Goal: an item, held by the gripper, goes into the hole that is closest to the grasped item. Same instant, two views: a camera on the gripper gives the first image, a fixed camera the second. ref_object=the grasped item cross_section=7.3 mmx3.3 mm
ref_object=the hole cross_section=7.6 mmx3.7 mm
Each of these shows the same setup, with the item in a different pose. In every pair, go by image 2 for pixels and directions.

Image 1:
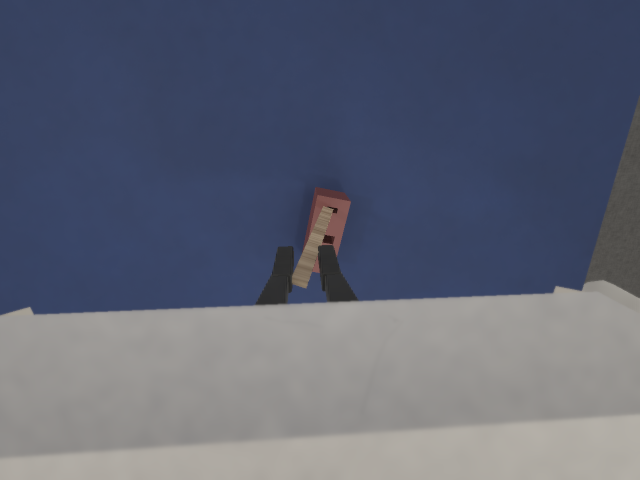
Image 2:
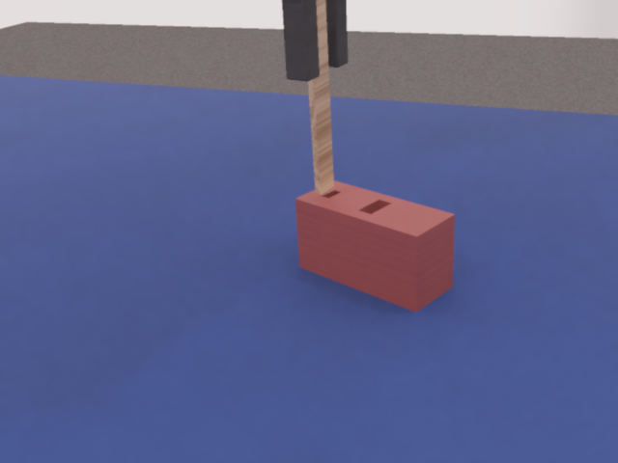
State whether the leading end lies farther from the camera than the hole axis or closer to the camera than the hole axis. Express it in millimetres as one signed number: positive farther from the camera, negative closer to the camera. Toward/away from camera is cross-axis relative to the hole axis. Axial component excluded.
-2.4

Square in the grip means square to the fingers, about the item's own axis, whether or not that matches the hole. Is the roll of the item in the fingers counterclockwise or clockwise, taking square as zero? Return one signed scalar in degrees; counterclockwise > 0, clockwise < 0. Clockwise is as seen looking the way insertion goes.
-14

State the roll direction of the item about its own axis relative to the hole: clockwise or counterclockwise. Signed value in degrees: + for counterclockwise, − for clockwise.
-3

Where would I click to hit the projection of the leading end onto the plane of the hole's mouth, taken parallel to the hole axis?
(325, 196)

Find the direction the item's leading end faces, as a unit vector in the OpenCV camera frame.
[0.06, 0.76, 0.65]

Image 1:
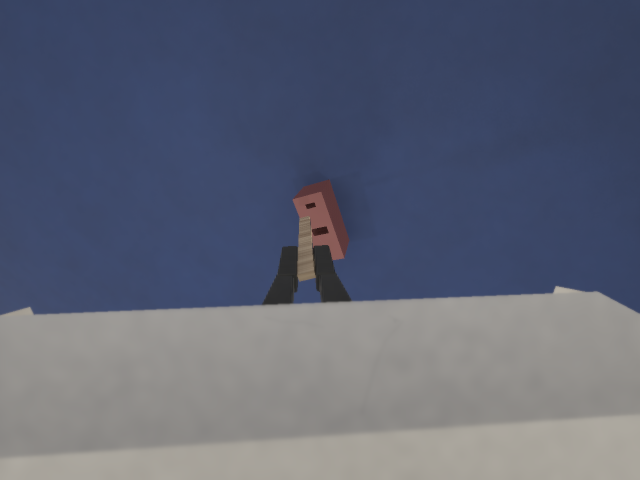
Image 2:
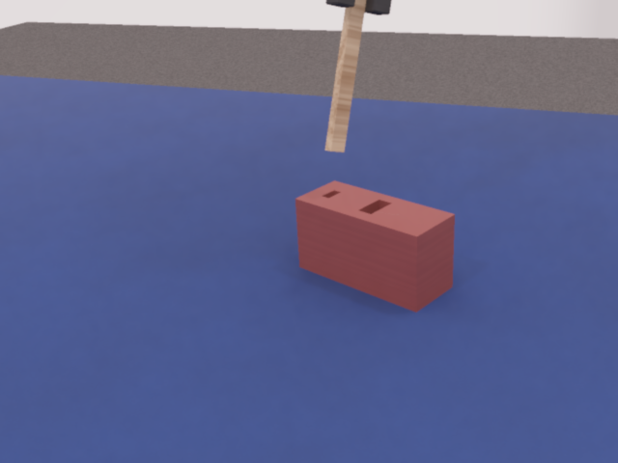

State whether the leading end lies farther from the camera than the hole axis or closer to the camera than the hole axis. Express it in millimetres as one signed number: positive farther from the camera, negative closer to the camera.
-1.8

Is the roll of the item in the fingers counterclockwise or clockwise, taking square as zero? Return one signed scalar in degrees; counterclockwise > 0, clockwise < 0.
+13

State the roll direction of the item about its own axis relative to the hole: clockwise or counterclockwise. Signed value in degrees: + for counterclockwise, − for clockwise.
-5

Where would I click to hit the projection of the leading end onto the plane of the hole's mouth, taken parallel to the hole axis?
(336, 195)

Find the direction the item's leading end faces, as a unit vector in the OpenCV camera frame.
[-0.14, 0.98, 0.17]

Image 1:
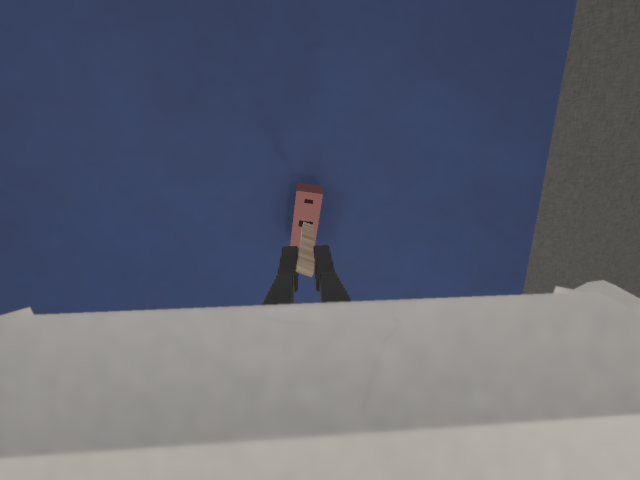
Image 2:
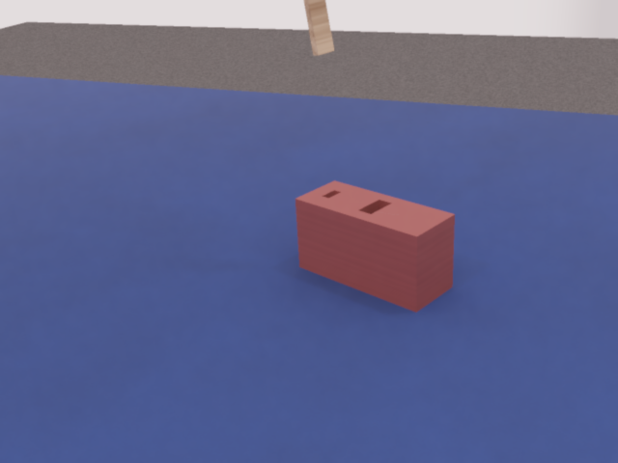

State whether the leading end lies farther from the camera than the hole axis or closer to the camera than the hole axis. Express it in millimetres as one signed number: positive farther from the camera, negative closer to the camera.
-1.5

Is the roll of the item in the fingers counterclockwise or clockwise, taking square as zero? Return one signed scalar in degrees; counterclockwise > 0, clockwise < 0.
-22

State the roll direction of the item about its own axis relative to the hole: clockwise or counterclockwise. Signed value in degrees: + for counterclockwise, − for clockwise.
-13

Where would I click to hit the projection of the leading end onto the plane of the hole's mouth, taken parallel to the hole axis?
(330, 195)

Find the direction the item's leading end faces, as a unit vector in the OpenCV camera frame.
[0.18, 0.92, 0.36]

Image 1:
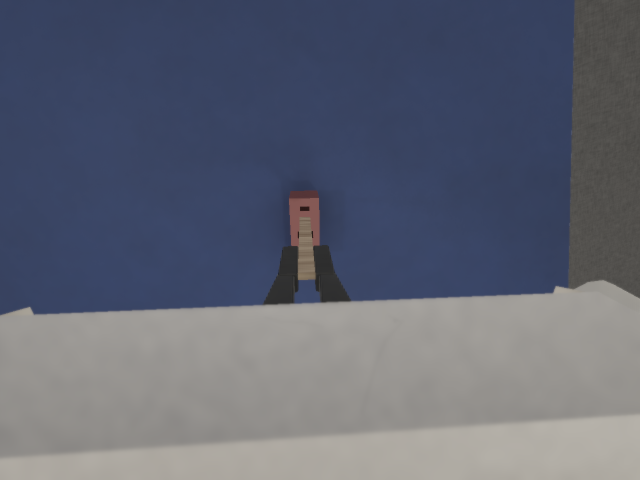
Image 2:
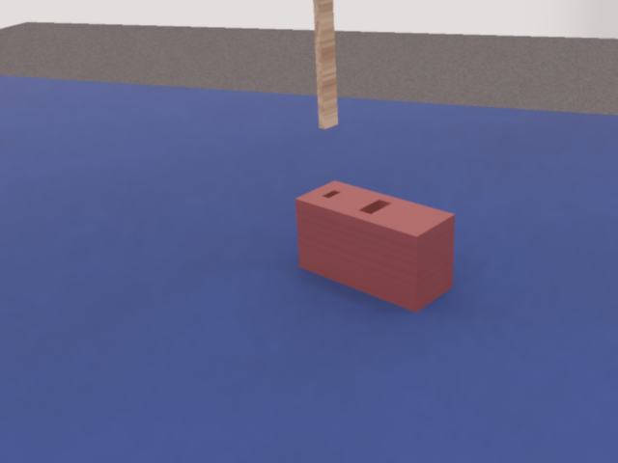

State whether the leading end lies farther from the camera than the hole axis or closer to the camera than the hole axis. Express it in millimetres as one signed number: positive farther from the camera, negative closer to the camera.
0.0

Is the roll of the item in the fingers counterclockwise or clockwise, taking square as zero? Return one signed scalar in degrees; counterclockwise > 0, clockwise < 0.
0

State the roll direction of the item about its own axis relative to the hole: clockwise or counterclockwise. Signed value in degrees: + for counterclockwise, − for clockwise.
0

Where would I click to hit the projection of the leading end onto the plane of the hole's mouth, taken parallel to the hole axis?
(331, 193)

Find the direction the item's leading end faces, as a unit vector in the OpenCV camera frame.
[0.05, 0.90, 0.42]
